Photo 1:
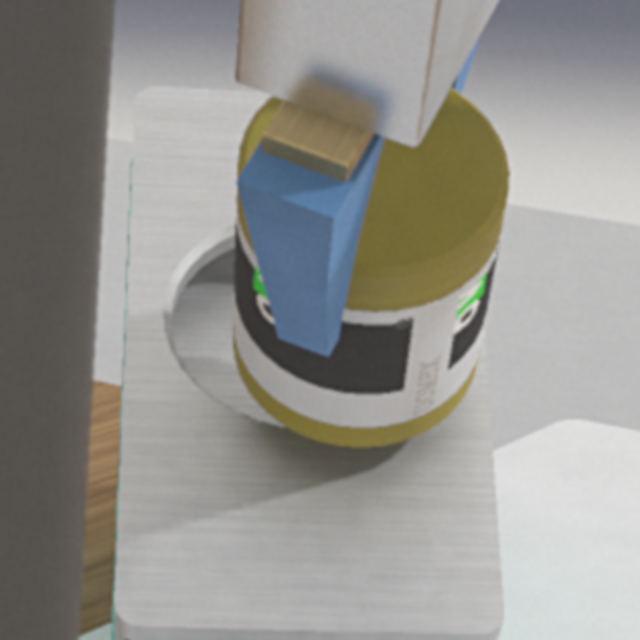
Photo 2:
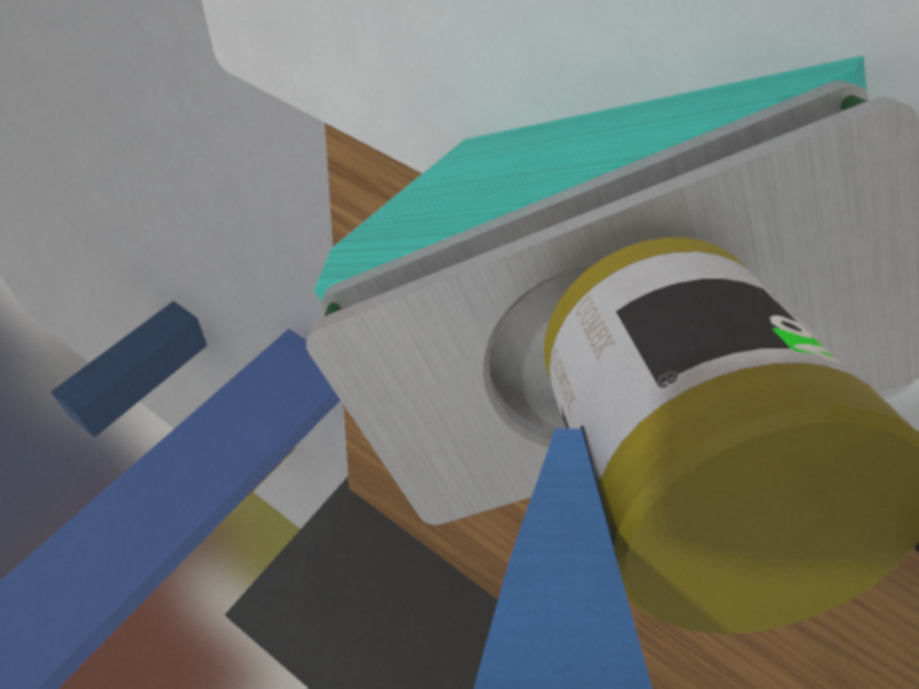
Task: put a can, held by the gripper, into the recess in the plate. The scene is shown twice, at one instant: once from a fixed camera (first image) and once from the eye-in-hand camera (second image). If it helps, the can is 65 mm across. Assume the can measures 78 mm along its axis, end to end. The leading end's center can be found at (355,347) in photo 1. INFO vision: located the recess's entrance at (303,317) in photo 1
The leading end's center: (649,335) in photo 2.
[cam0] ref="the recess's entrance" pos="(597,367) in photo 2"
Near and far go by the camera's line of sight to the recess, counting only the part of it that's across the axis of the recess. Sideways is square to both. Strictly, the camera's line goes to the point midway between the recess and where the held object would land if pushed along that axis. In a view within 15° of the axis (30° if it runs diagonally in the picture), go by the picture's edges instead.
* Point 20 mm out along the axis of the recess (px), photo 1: (309,270)
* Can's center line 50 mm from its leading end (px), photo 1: (367,233)
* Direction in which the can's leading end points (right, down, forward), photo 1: [-0.11, 0.52, 0.85]
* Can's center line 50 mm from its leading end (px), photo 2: (719,448)
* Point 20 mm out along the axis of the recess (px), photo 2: (609,405)
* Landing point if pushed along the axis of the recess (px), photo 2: (641,318)
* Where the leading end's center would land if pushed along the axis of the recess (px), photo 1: (352,371)

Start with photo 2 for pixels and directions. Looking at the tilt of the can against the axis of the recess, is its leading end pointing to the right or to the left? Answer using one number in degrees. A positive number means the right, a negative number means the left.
-4

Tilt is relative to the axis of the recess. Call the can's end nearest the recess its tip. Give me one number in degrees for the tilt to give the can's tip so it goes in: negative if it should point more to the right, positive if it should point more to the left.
-4°

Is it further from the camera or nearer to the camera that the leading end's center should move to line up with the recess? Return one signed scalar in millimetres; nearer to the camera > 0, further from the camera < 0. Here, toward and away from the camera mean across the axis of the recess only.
-12.4

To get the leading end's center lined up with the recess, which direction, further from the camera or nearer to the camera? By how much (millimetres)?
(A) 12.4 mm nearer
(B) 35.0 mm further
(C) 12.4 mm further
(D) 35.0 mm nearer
C

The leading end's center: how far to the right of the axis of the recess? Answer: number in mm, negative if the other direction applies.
+18.4

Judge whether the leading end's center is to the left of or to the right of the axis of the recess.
Right

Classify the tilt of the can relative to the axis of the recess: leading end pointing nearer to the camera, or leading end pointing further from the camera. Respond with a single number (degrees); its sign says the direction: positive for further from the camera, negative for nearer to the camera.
-2

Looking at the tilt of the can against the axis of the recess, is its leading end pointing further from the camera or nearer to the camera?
Nearer
